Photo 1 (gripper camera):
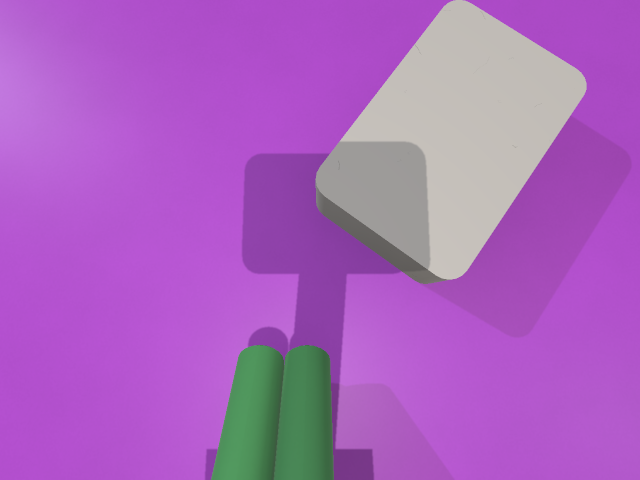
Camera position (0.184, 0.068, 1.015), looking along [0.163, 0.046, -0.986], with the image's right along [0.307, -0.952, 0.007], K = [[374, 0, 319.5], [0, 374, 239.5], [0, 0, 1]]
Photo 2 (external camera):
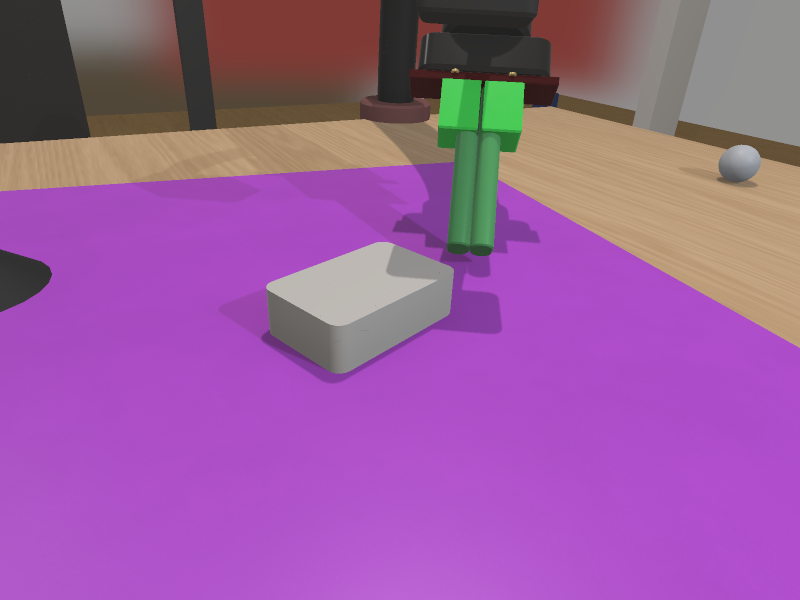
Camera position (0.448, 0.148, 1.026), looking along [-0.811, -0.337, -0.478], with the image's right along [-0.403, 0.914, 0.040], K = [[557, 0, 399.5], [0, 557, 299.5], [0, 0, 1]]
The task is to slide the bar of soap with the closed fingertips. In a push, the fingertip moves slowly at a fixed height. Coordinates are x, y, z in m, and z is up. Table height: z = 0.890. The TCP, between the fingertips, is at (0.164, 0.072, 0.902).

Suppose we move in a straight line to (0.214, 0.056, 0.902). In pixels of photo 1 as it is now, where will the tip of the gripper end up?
(384, 224)

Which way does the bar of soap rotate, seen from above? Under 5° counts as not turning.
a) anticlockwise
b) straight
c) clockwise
b

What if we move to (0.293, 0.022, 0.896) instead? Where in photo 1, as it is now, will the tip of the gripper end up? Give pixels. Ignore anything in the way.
(535, 49)

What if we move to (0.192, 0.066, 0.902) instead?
(331, 280)

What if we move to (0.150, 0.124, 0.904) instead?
(94, 358)

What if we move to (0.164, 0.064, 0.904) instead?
(309, 375)

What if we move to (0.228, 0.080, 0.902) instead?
(325, 160)
